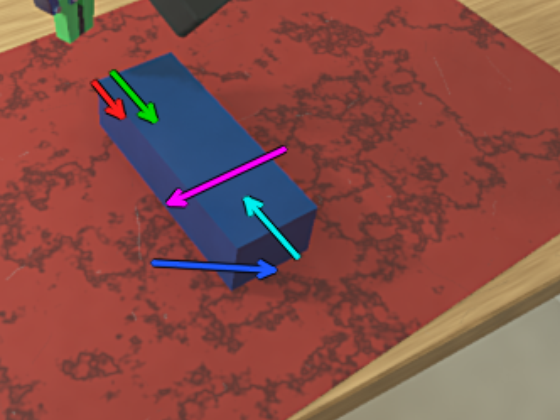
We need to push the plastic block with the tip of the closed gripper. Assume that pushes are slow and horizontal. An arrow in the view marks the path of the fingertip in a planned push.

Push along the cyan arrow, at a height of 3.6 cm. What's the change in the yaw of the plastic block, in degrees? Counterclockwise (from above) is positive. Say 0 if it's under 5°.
0
